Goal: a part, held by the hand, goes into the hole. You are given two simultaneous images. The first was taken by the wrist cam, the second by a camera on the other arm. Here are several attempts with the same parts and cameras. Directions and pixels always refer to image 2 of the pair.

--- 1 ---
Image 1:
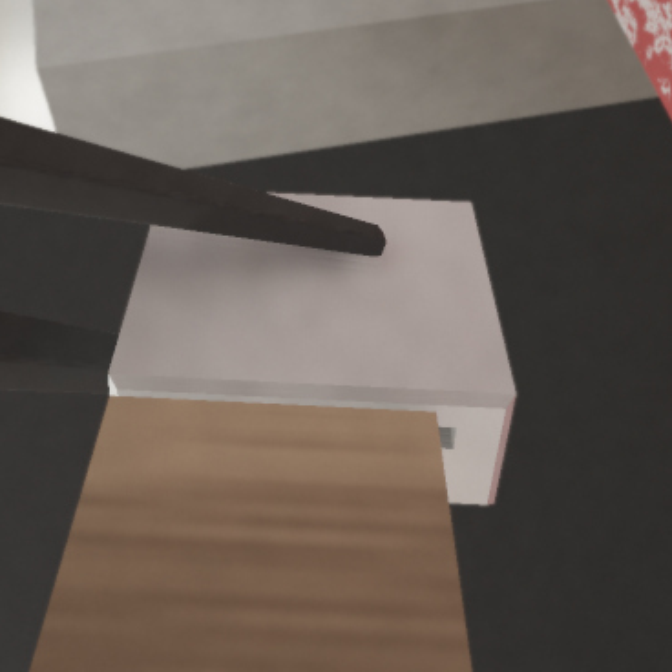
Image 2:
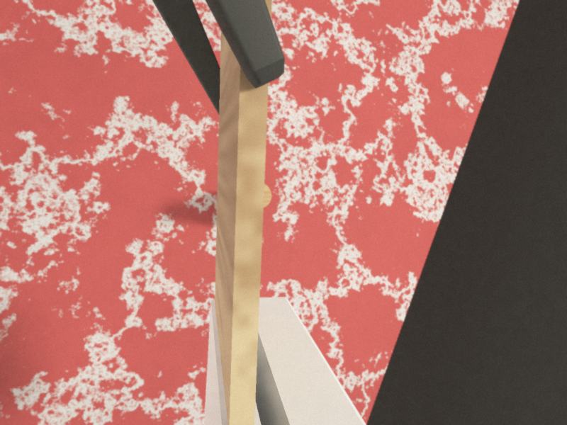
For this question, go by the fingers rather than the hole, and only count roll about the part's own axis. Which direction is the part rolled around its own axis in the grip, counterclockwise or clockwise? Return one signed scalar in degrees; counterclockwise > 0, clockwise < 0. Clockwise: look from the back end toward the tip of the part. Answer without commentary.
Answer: 0.0

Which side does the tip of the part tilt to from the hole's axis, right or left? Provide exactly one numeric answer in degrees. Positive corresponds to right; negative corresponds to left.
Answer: 1.8

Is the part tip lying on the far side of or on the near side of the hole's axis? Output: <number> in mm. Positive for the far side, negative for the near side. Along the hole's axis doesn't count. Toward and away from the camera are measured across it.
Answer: -4.2
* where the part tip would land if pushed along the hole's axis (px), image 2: (227, 359)

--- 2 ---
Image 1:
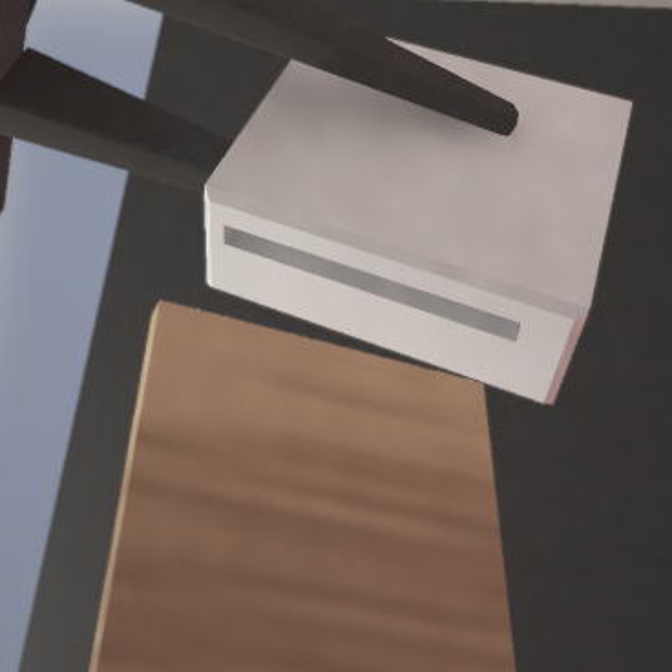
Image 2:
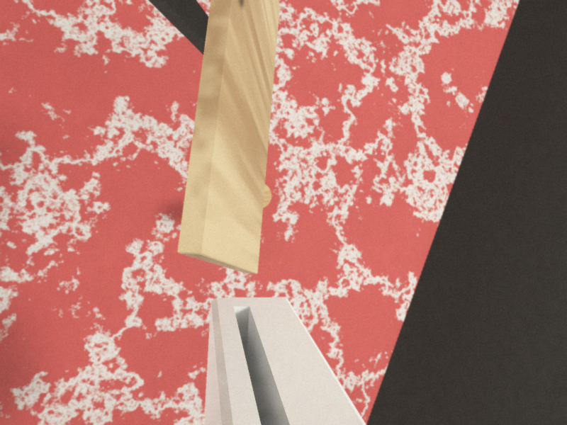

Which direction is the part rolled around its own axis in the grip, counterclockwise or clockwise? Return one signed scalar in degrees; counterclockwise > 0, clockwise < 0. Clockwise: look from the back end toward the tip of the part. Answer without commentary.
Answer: -20.5

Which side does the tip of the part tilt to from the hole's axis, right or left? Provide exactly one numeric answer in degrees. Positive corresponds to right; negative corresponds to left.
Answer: -1.3

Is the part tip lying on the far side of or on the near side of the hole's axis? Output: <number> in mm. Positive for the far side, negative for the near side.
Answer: -1.0
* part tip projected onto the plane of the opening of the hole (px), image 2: (224, 351)

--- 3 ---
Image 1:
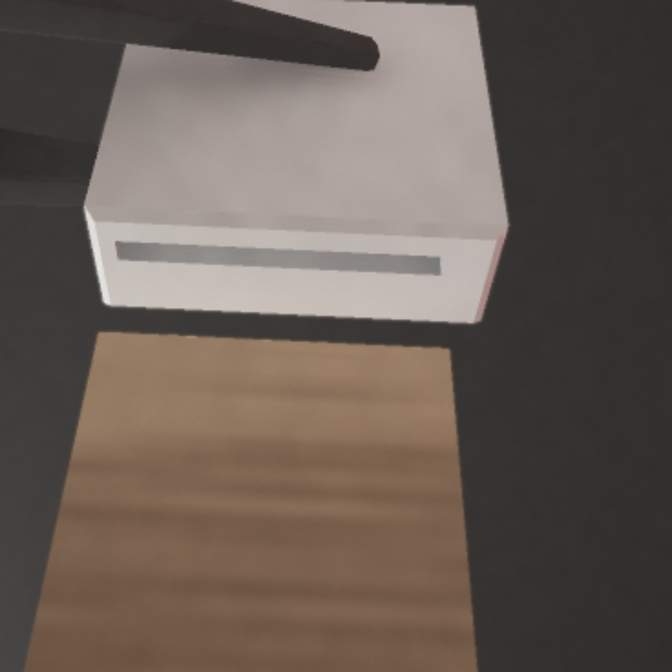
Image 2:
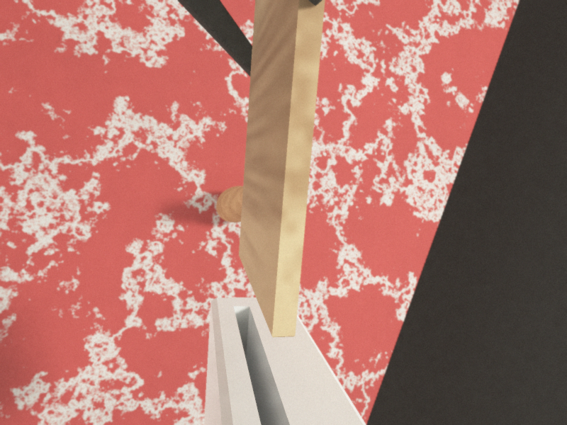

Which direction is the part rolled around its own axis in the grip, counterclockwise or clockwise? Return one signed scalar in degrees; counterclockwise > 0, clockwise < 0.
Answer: 0.0

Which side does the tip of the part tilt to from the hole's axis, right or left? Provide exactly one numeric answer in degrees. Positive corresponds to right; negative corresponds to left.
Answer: 0.0

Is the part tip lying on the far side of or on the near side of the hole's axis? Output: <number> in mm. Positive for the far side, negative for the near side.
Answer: 0.0
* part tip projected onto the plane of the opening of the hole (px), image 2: (254, 349)
